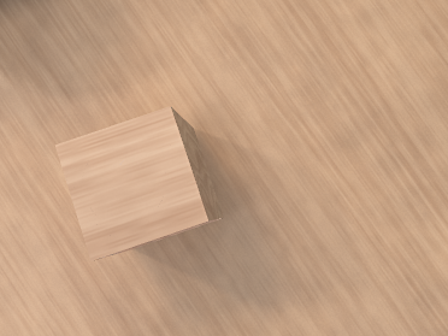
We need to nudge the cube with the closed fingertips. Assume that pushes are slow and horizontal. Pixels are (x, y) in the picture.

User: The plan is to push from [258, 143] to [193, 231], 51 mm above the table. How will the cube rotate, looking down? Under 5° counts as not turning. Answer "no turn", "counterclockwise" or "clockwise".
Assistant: clockwise
